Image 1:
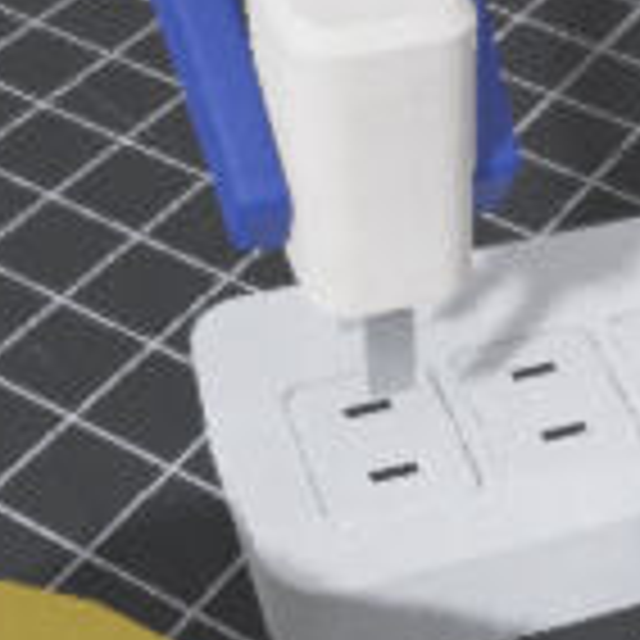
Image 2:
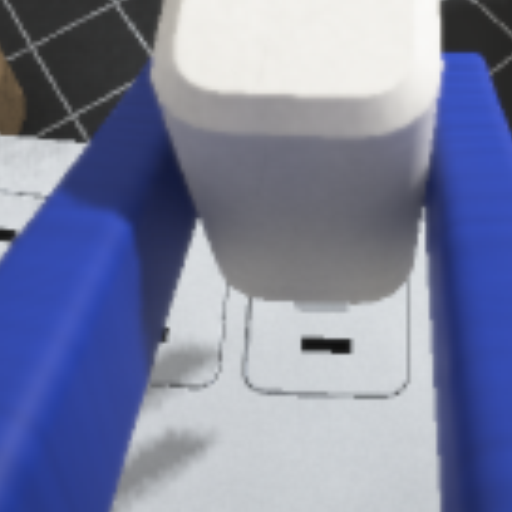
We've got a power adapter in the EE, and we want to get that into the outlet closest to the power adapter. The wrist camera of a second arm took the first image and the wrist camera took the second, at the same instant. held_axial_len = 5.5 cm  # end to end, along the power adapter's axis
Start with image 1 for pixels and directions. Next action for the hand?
It's lined up and straight, so slide it straight in.
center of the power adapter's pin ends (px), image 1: (376, 359)
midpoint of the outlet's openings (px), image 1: (380, 440)
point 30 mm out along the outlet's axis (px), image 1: (372, 276)
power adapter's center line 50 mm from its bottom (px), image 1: (358, 11)
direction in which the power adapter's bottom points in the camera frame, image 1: [-0.07, 0.60, 0.80]
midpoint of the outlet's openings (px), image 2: (328, 303)
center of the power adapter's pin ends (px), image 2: (324, 260)
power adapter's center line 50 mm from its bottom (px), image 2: (303, 15)
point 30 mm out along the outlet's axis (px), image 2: (319, 215)
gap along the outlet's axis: 16.0 mm
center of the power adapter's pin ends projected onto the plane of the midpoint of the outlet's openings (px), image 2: (328, 301)
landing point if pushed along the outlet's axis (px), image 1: (381, 441)

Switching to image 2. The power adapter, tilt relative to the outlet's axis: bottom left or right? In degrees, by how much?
0 deg
